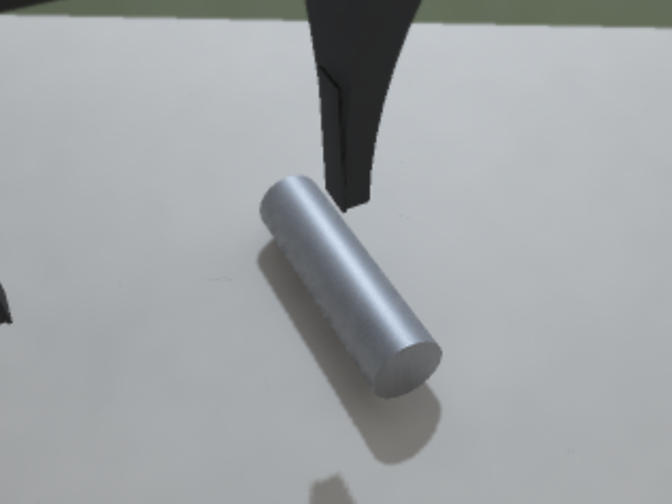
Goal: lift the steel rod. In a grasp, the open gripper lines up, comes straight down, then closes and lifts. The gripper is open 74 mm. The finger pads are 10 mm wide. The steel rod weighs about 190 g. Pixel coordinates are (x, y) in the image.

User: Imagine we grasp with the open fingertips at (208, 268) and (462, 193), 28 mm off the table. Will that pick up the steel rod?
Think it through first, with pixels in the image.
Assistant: Way in: clear.
Between the pads: nothing. They close 7 mm short of it.
Answer: No.
